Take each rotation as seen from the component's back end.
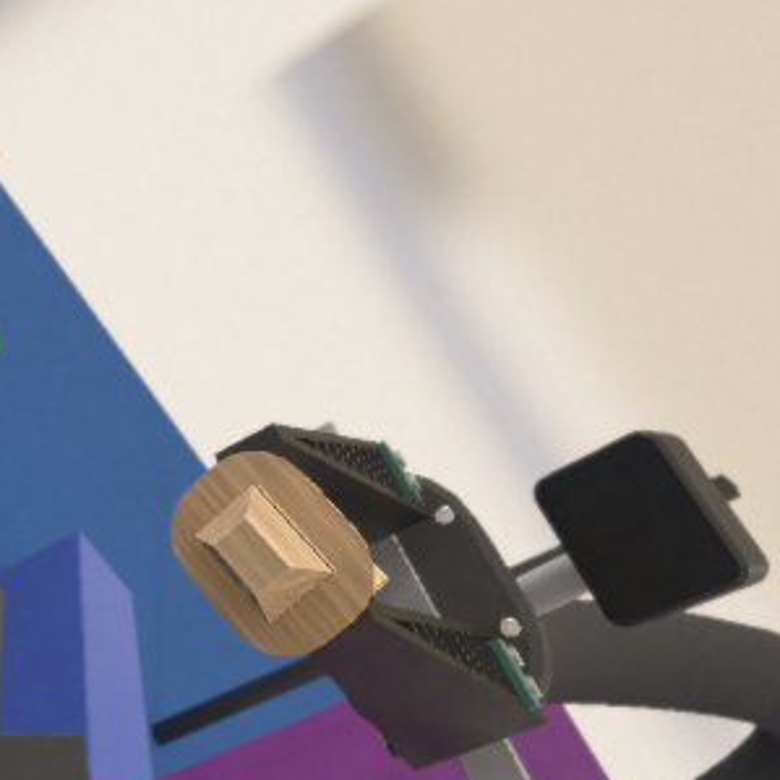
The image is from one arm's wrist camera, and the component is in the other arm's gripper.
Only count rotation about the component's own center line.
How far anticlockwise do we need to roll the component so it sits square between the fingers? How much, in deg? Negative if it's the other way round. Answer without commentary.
+14
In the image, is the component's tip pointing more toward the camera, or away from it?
toward
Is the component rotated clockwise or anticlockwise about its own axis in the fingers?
clockwise
